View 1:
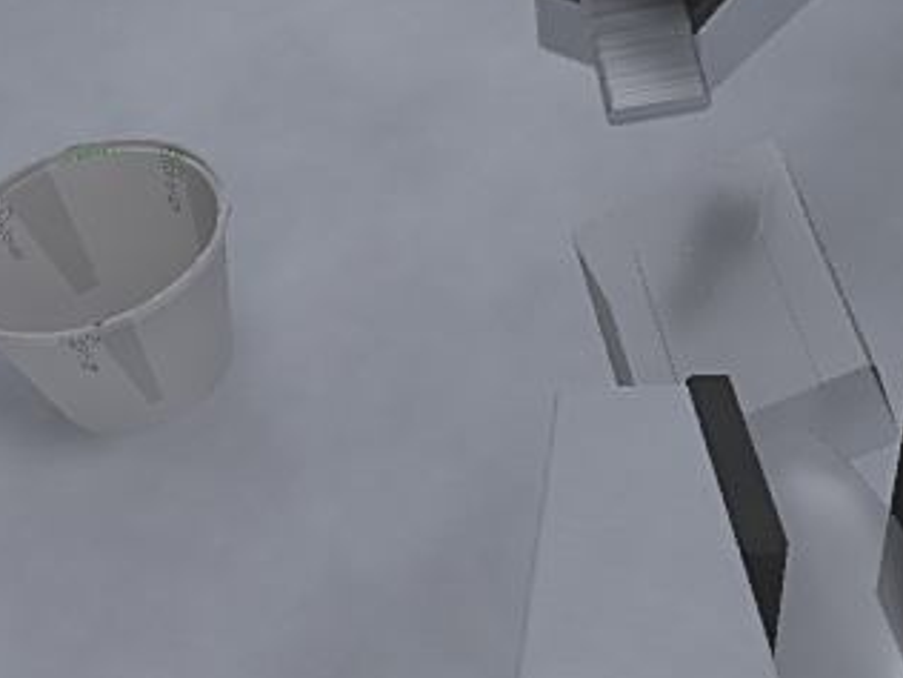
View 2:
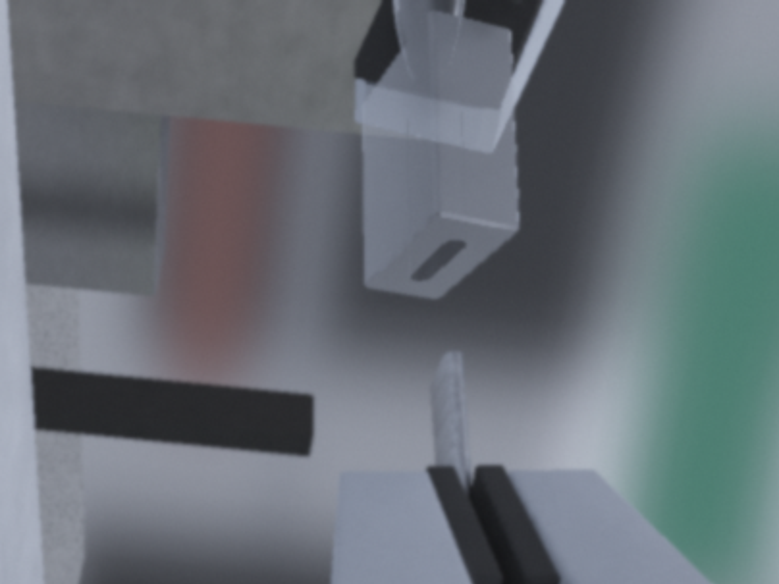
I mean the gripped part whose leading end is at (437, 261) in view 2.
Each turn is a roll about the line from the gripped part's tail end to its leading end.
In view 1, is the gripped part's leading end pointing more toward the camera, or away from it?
away

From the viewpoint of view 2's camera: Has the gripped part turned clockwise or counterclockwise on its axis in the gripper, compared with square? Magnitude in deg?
23.9° clockwise
